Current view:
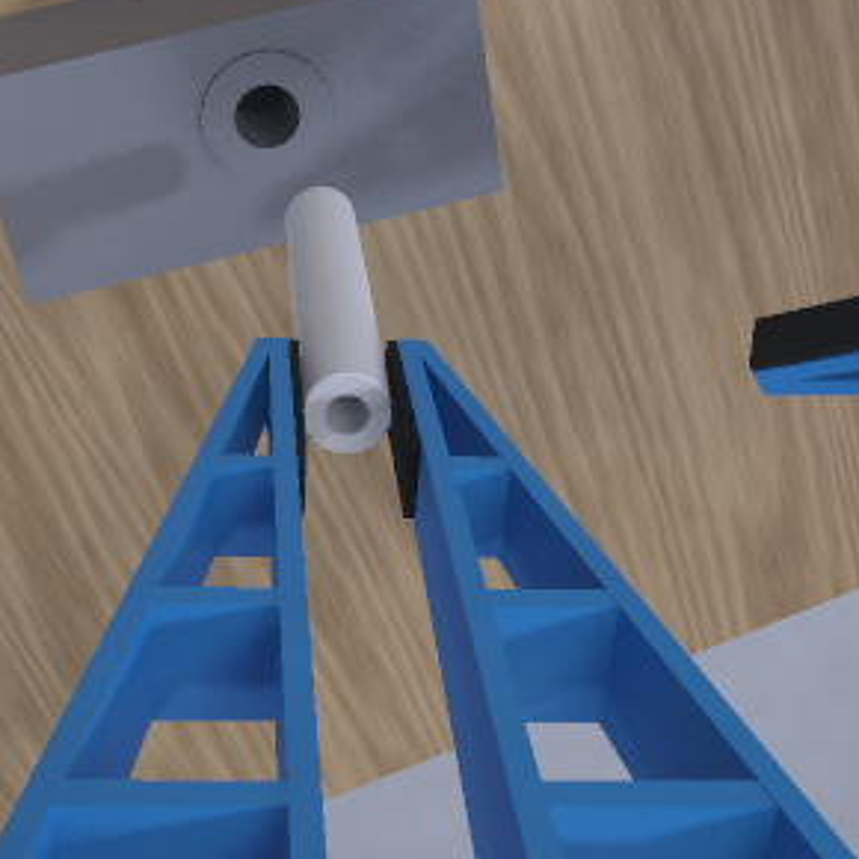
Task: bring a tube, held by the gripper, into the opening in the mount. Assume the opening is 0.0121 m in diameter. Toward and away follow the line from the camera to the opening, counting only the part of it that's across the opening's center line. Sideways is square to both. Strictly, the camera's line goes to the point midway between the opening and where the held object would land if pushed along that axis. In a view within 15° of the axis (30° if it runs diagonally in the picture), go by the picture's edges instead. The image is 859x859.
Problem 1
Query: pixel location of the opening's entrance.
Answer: (267, 117)
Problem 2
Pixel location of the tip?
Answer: (320, 219)
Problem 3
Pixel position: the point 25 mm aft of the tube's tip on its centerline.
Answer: (329, 287)
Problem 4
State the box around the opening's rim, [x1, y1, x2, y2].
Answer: [234, 84, 300, 148]
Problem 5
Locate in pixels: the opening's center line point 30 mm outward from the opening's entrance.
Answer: (290, 171)
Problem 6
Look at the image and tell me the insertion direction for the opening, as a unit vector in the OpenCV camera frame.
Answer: [-0.14, -0.42, 0.90]
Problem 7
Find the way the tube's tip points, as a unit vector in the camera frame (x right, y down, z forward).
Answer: [-0.03, -0.43, 0.90]
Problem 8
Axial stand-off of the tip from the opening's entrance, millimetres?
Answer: 45 mm
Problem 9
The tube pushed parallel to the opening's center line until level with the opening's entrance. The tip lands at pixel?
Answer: (280, 129)
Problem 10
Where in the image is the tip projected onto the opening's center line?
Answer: (304, 204)
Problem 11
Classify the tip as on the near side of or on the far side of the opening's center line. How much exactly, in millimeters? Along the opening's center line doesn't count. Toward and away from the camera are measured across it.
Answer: far side, 3 mm
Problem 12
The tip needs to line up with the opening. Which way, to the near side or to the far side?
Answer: near side
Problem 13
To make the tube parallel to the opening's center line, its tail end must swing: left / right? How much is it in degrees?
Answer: right, 6 deg
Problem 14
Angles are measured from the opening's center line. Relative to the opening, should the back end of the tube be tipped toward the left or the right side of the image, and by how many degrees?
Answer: Toward the right side, 6 degrees
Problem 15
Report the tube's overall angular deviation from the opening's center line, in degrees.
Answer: 6 deg
